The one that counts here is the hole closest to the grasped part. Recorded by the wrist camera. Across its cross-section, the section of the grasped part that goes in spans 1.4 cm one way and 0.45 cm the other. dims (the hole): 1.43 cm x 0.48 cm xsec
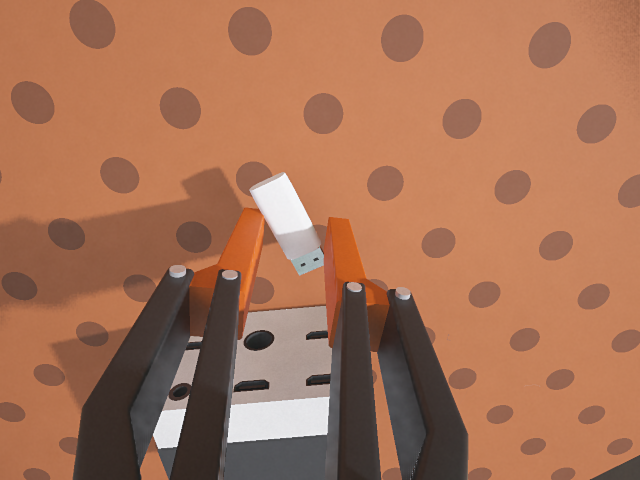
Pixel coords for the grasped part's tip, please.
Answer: x=313, y=267
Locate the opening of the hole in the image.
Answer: x=321, y=334
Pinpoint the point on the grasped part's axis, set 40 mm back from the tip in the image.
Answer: x=271, y=189
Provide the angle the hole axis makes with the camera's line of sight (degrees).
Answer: 50.6°
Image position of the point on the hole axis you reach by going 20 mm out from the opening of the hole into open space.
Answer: x=318, y=301
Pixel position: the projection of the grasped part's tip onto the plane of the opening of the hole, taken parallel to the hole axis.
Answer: x=321, y=340
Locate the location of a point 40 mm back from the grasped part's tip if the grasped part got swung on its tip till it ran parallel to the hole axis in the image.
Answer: x=304, y=181
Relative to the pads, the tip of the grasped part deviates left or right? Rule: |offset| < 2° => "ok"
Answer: right
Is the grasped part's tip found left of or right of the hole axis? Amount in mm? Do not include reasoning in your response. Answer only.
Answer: left, 0.3 mm
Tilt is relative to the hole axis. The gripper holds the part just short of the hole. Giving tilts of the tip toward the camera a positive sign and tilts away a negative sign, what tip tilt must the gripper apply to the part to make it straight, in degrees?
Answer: -2.5°
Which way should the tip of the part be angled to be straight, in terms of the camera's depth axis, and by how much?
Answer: Away from the camera, 2.5°
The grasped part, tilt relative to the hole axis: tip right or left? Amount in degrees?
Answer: right, 20.1°
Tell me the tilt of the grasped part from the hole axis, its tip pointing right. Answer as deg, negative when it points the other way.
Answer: 20.1
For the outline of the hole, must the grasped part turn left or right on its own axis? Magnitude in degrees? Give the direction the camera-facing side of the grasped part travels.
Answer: right, 0.5°
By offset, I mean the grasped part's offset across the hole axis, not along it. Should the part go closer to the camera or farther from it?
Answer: Farther
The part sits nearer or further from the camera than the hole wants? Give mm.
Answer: Nearer, 4.4 mm.
